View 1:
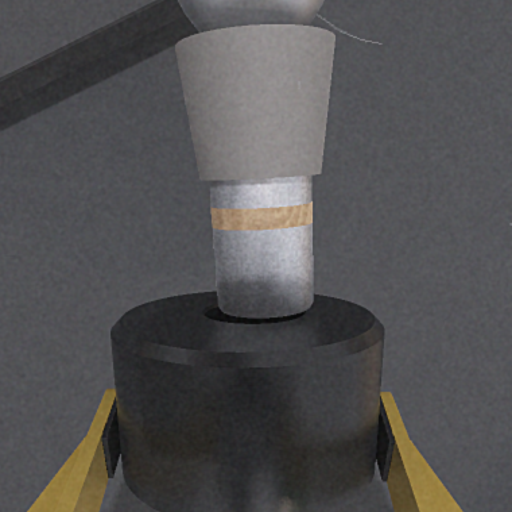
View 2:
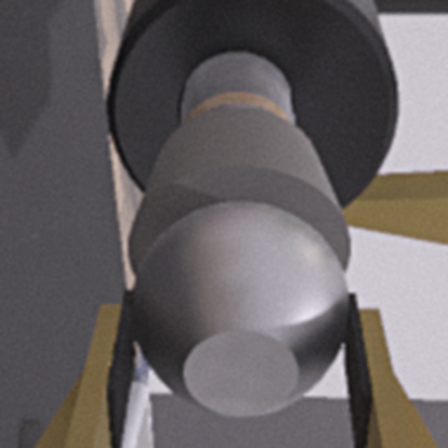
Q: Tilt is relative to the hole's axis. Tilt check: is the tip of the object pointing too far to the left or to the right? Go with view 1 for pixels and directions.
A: right
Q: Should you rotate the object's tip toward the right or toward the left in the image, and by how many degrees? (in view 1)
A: Toward the left, 2°
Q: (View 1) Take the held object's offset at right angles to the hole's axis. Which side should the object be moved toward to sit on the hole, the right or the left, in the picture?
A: left
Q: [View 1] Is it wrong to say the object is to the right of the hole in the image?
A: No
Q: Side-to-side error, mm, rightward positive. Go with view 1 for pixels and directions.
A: 2.2 mm
